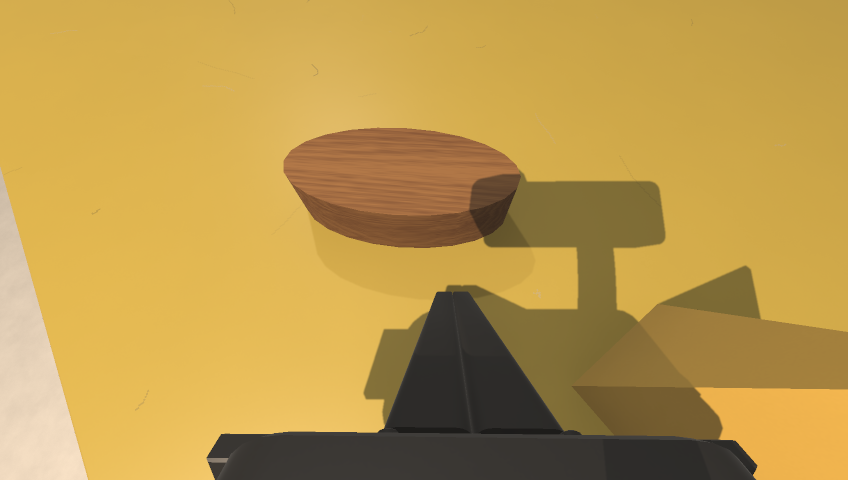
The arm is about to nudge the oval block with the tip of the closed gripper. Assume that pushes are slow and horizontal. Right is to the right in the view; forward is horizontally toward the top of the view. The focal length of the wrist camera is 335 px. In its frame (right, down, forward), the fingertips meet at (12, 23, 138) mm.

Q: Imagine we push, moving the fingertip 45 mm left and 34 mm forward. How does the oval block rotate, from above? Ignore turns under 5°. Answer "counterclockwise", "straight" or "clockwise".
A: clockwise
